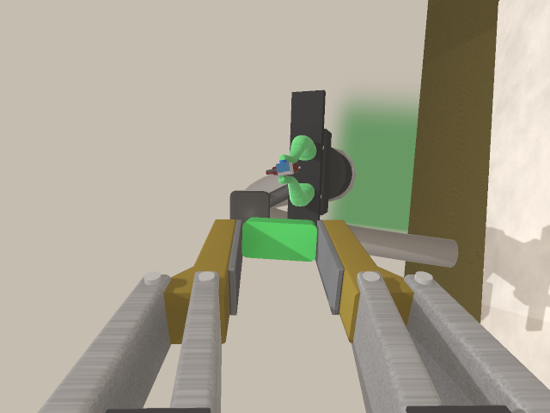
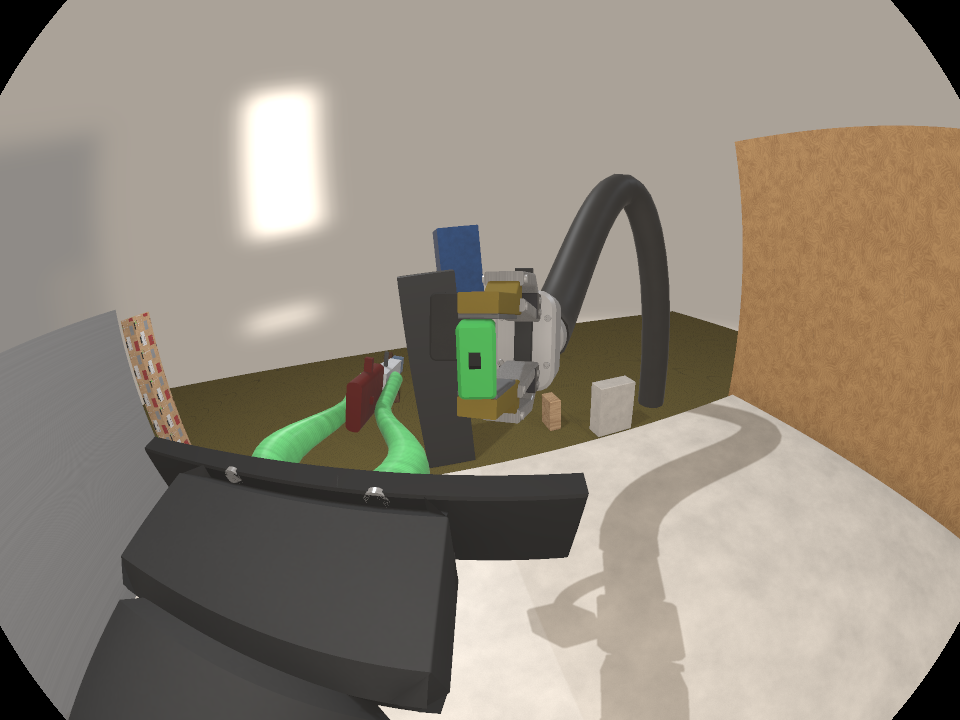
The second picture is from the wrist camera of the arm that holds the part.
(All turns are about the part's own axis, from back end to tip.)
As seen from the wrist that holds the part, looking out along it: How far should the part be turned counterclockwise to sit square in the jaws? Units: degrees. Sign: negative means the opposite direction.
+10.2
